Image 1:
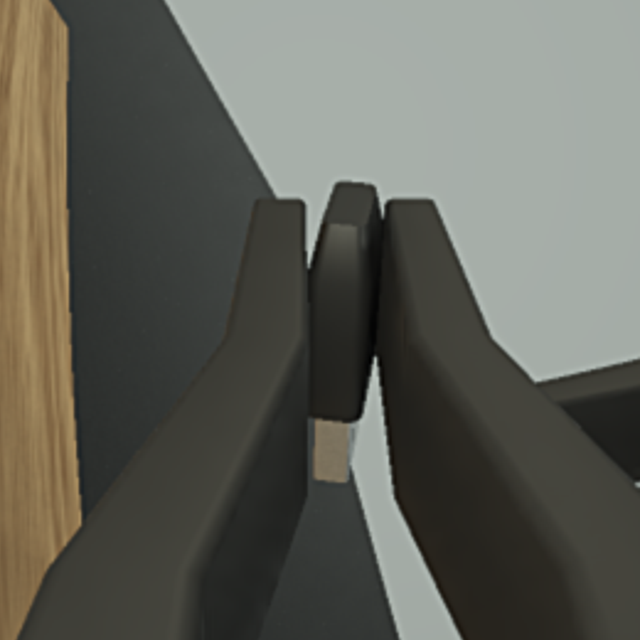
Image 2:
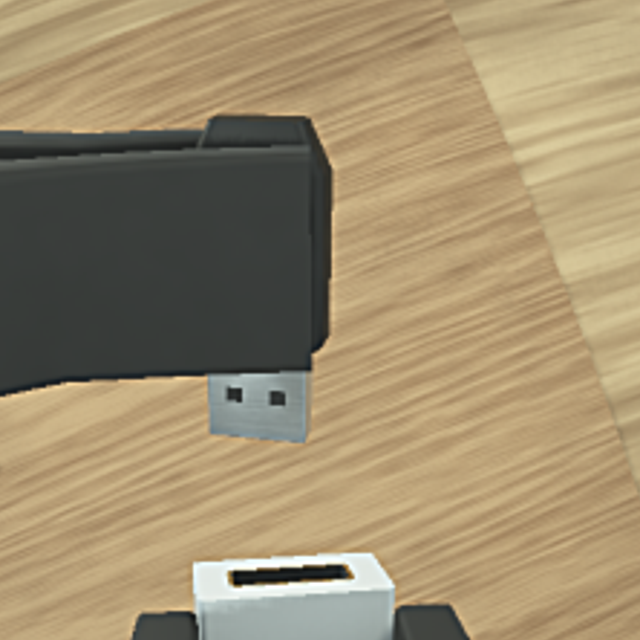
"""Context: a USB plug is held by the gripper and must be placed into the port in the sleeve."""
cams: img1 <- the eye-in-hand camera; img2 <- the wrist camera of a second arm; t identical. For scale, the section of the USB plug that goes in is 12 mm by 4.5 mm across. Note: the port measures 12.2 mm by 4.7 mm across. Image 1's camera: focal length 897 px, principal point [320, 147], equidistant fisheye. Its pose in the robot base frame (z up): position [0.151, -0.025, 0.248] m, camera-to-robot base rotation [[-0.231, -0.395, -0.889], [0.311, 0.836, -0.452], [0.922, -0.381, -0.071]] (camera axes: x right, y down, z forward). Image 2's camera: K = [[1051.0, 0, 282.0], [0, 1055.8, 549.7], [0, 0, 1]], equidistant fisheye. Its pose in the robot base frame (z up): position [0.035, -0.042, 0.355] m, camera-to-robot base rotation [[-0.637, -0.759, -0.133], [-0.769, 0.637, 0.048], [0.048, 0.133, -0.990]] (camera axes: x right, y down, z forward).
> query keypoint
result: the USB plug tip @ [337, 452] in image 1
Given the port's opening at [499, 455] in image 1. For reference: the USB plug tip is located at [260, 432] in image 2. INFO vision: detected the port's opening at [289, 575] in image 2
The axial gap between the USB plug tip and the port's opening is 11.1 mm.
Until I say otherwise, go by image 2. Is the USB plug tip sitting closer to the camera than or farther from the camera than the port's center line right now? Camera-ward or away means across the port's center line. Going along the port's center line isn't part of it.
farther
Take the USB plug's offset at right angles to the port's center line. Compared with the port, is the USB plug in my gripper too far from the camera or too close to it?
It's too far from the camera.
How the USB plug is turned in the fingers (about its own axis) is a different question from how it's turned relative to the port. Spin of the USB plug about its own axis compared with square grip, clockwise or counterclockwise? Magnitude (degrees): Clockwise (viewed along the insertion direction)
clockwise, 11°
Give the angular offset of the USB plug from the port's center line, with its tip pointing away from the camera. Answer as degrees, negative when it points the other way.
14
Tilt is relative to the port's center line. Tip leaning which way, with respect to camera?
Away from the camera.
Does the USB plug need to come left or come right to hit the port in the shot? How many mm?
Right, 2.9 mm
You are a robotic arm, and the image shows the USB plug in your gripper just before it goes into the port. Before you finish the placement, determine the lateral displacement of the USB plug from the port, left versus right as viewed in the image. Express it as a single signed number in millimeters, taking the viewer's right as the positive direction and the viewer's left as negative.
-2.9 mm
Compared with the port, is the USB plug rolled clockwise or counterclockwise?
clockwise
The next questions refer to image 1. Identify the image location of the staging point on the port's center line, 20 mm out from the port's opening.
[484, 354]
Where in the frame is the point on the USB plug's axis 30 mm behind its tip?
[347, 264]
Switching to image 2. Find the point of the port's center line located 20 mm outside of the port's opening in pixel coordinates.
[285, 385]
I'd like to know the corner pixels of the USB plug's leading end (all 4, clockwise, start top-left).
[218, 420], [312, 429], [304, 444], [208, 435]
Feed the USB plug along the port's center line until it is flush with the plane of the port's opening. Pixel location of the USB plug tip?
[262, 519]
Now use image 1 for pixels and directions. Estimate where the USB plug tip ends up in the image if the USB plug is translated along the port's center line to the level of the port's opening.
[352, 503]
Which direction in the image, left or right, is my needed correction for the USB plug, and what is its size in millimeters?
Right, 22.1 mm
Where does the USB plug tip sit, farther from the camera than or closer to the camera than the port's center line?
closer
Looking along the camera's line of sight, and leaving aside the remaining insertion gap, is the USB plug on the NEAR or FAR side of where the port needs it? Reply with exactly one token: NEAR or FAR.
NEAR
